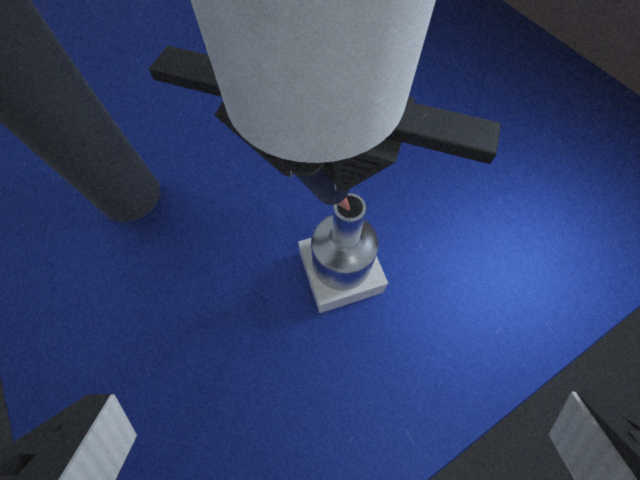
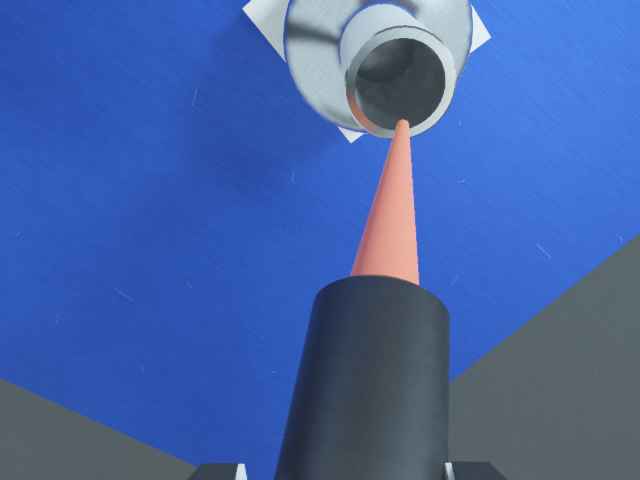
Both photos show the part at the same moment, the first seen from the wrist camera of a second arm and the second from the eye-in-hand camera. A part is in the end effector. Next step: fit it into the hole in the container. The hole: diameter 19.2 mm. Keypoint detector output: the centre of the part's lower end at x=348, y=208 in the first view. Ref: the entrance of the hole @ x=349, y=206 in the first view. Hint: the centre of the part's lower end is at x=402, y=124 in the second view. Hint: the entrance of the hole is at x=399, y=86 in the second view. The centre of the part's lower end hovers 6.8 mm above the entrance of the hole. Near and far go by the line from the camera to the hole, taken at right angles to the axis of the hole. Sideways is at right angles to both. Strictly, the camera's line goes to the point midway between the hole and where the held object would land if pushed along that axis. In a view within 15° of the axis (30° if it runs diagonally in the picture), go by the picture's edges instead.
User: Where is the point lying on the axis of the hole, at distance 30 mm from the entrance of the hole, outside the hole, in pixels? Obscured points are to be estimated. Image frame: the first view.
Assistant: x=353, y=182
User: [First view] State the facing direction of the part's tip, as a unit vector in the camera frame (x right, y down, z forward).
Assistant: [0.27, 0.17, 0.95]
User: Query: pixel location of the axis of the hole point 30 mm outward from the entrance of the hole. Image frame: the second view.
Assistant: x=422, y=130
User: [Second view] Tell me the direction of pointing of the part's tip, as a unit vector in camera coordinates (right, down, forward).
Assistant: [0.18, -0.76, 0.63]
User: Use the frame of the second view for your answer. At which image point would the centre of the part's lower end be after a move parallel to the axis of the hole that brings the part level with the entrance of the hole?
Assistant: x=399, y=114
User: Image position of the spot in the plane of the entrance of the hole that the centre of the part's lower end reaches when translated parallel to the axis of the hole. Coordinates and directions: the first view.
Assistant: x=347, y=213
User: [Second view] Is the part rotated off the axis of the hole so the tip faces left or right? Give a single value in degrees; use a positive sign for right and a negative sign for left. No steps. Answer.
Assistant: 18
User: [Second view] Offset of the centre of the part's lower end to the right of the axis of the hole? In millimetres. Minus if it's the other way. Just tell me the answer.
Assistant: -2.7
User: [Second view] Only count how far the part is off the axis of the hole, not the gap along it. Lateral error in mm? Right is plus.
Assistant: -2.7 mm
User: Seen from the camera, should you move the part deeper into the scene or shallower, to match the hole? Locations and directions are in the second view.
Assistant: Shallower
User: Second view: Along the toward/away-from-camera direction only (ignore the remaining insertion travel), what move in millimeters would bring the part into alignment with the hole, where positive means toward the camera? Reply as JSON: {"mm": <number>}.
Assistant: {"mm": 5.5}
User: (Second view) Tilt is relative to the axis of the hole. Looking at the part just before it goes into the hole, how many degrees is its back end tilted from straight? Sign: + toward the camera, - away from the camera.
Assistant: -13°
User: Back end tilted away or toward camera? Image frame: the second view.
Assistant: away
